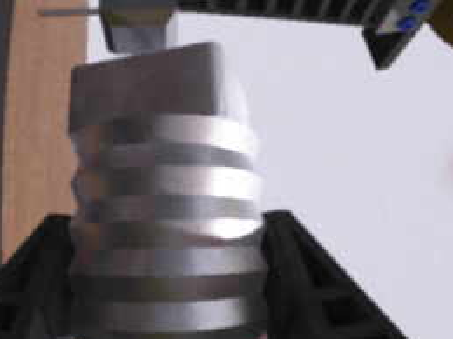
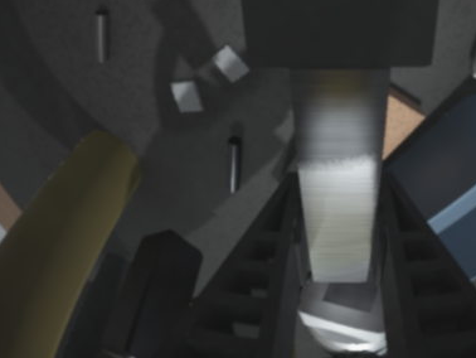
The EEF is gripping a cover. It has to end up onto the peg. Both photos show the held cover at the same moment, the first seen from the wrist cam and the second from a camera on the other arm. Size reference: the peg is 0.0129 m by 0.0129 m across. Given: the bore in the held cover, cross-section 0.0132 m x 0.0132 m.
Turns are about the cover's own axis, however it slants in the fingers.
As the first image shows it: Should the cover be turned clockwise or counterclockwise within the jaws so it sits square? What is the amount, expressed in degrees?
clockwise, 18°
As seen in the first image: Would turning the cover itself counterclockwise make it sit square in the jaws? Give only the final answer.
no
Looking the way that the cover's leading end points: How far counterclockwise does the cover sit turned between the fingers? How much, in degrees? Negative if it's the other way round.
18
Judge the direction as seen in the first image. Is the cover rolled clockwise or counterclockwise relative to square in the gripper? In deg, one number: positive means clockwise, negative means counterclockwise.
-18
